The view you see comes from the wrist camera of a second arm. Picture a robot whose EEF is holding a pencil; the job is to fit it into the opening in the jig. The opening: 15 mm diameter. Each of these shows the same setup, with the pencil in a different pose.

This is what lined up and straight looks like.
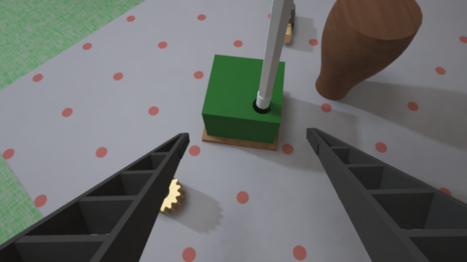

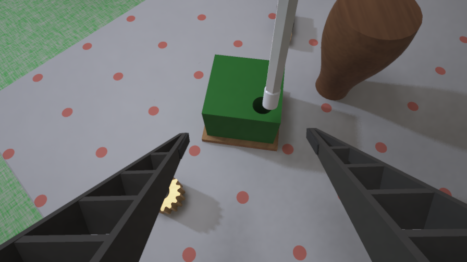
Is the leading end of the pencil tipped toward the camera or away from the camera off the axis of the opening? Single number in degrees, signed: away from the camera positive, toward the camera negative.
-14
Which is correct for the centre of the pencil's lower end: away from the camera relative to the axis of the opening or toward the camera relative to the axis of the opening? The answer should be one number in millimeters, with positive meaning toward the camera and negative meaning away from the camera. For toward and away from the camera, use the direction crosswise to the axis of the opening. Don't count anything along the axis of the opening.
11.9
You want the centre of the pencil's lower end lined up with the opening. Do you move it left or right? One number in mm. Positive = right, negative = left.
-4.9

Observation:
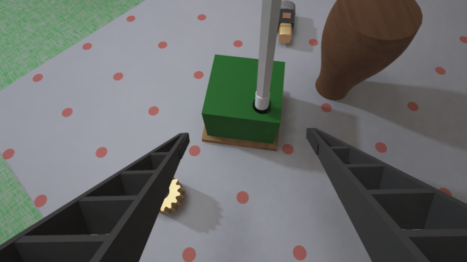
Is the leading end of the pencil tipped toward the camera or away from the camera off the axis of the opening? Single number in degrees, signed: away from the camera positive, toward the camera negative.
-5
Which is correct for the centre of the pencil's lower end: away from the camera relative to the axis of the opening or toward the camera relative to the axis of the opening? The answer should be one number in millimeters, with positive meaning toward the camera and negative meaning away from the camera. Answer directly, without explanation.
3.1
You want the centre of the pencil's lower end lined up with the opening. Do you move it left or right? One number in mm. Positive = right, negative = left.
0.6

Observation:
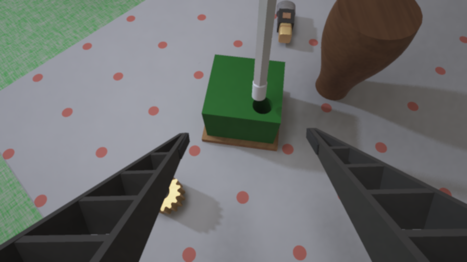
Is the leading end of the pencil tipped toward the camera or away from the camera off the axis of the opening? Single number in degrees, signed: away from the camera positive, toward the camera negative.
-11
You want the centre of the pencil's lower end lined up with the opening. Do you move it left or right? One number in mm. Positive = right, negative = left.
3.8

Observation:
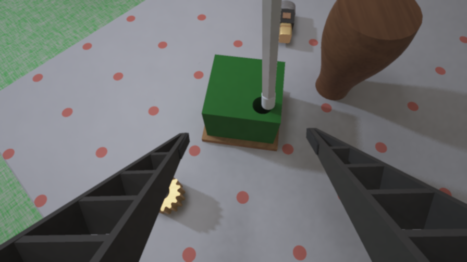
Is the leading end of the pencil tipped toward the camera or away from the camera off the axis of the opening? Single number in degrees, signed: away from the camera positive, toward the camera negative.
-1
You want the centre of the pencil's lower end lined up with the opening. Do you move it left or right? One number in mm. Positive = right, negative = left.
-4.0

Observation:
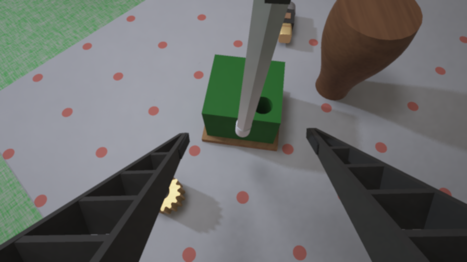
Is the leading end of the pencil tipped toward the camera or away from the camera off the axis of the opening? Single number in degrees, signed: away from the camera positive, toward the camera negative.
7
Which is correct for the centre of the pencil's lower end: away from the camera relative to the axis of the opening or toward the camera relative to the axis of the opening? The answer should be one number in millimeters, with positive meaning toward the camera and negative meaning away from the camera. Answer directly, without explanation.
27.0
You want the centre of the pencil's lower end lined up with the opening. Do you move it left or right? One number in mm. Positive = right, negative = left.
11.4

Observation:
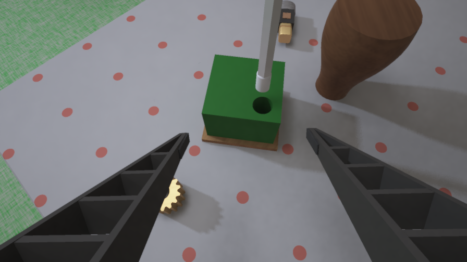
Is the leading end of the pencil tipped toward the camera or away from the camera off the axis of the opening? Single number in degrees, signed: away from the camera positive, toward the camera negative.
-9
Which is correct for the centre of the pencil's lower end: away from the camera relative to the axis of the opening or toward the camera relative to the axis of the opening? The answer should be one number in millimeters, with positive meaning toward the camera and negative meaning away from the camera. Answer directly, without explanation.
-4.3
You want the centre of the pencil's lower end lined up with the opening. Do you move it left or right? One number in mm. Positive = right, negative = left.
2.3

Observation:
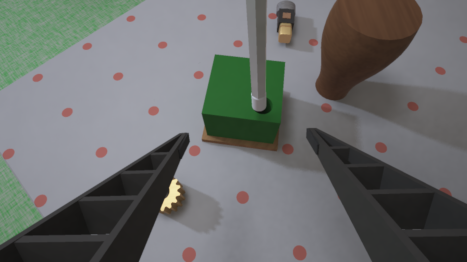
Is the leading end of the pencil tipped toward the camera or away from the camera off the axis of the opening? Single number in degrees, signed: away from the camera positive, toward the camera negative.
-4
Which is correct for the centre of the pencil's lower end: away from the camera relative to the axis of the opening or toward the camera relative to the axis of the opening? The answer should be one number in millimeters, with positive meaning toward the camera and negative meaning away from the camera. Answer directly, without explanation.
8.9
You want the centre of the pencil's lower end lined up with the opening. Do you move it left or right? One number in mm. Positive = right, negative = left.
2.2
